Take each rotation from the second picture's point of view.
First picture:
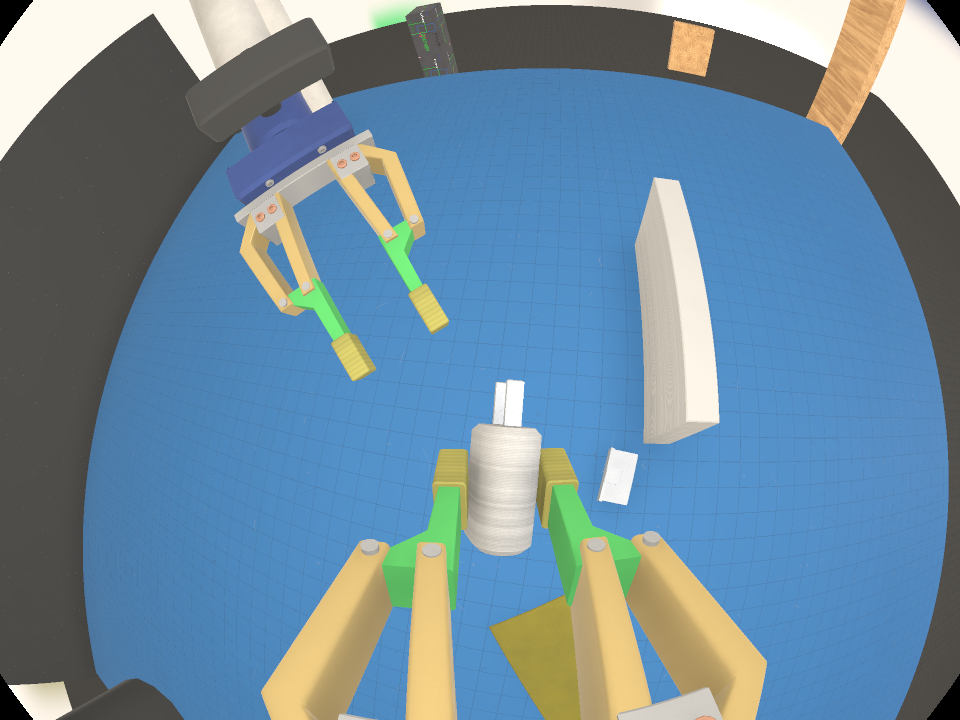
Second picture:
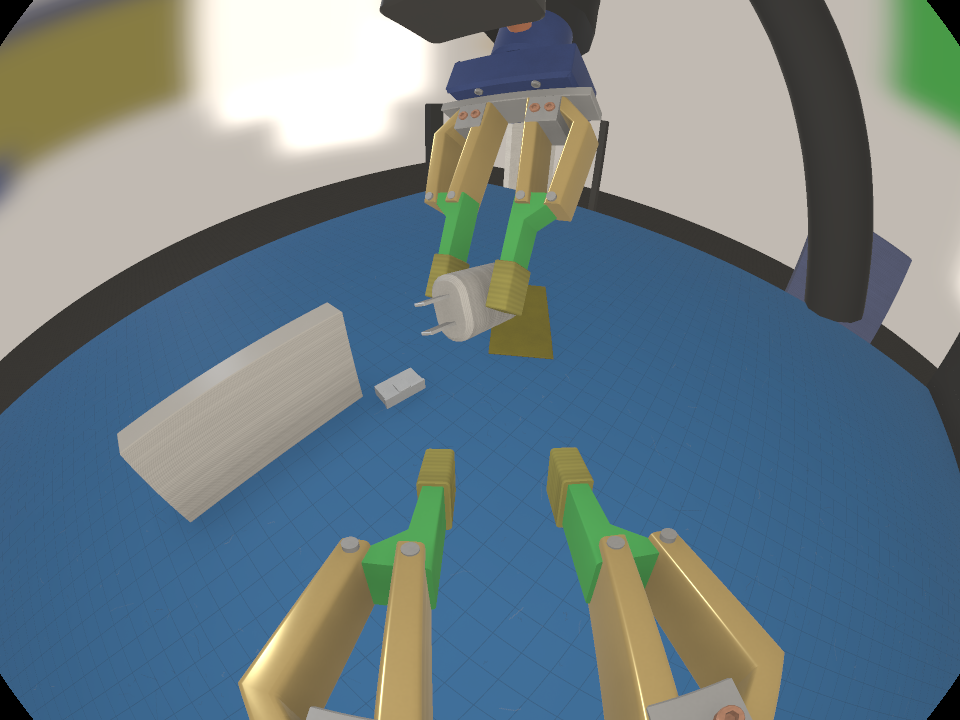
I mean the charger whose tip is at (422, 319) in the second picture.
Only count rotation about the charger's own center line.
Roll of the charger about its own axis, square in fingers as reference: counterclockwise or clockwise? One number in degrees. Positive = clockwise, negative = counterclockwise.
-15.2

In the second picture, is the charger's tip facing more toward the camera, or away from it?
Toward
